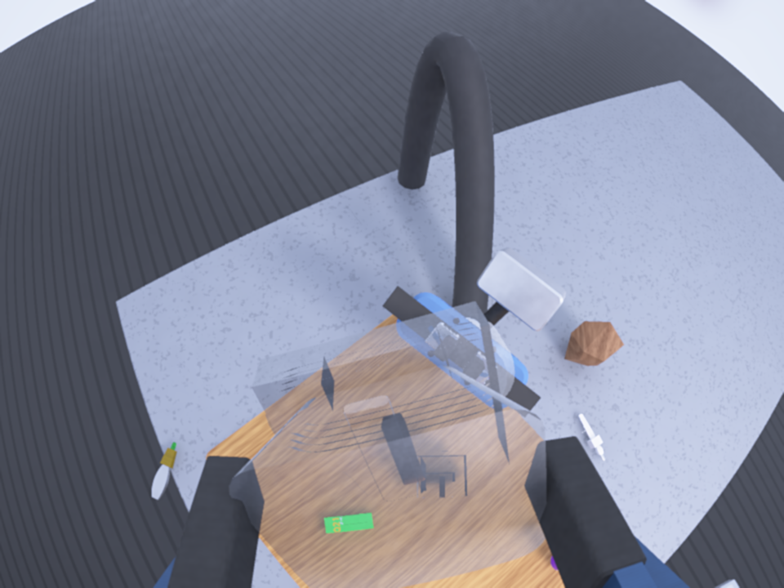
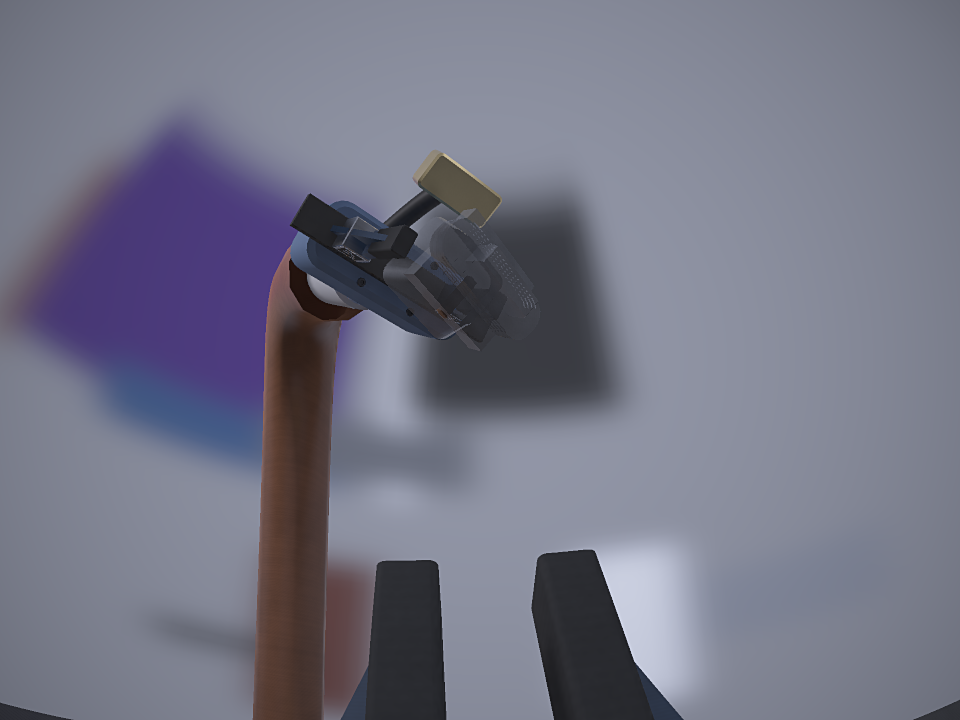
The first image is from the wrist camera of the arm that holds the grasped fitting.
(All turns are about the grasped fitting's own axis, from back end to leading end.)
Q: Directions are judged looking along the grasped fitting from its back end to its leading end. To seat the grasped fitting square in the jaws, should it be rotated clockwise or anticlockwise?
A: Clockwise
